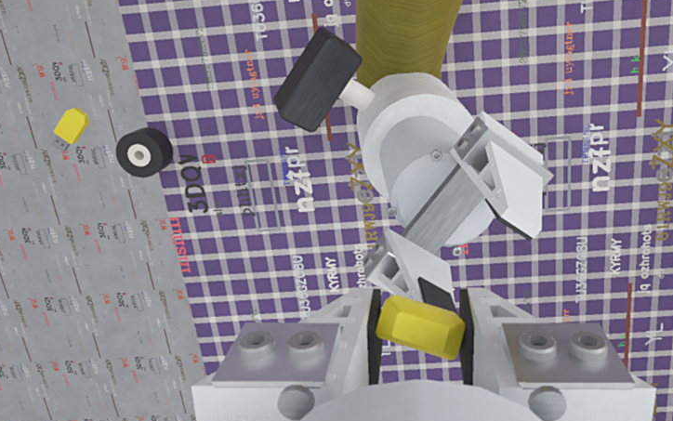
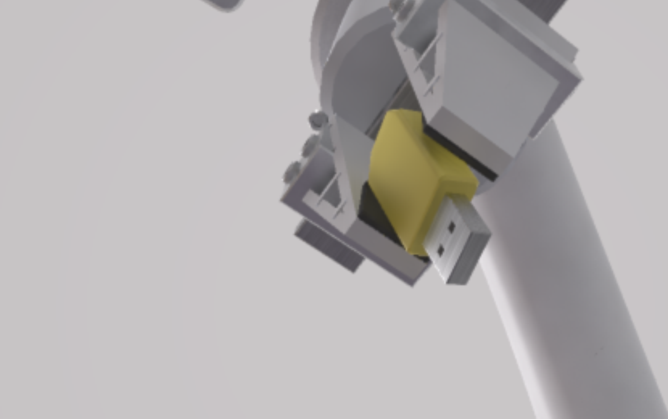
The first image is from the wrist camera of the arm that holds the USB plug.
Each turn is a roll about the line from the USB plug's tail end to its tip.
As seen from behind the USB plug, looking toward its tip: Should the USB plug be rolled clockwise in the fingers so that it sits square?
No
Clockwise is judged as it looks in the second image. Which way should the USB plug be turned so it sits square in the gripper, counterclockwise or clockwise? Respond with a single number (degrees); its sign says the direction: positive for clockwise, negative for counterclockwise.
17
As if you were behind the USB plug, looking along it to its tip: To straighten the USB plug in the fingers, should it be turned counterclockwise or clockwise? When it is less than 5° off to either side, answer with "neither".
Counterclockwise
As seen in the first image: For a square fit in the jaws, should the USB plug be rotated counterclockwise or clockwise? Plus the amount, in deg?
Counterclockwise, 17°
